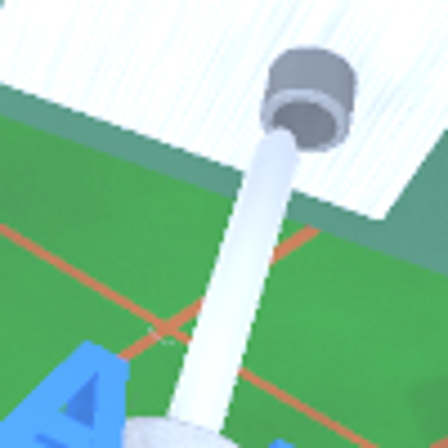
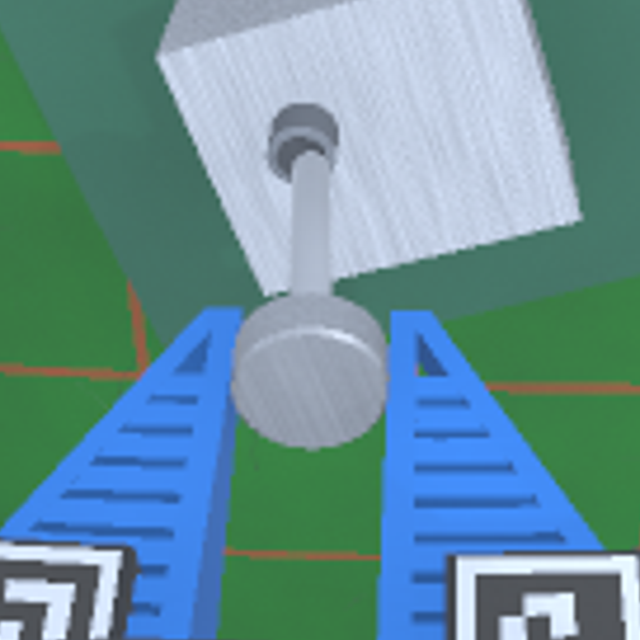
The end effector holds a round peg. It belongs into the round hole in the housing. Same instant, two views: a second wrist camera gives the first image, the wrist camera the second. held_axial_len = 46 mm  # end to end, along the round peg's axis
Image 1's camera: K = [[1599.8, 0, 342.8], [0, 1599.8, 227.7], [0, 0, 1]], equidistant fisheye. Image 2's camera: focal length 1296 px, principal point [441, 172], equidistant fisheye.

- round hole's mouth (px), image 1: [304, 124]
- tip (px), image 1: [282, 135]
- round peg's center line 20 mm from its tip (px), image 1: [234, 291]
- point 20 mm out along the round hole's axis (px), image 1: [275, 282]
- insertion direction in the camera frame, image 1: [0.11, -0.75, 0.65]
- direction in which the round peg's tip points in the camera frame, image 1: [0.19, -0.74, 0.65]
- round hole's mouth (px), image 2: [301, 158]
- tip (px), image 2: [311, 157]
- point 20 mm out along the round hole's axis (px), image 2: [288, 252]
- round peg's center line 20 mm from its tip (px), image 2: [310, 246]
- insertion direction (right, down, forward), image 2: [-0.02, -0.55, 0.84]
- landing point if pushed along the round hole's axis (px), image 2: [312, 150]
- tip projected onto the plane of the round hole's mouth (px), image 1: [285, 123]

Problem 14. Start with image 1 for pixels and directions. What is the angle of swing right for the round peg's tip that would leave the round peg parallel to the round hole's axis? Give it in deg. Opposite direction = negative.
-4.6

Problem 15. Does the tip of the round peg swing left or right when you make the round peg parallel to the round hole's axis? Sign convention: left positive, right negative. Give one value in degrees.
4.6

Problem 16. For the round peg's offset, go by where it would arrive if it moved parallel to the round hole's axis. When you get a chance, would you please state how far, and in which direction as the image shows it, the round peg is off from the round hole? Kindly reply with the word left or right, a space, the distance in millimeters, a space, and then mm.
left 1.9 mm

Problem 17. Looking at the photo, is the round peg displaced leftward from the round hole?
Yes

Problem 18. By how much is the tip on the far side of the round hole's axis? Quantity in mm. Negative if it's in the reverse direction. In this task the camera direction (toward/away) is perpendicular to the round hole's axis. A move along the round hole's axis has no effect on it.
0.3
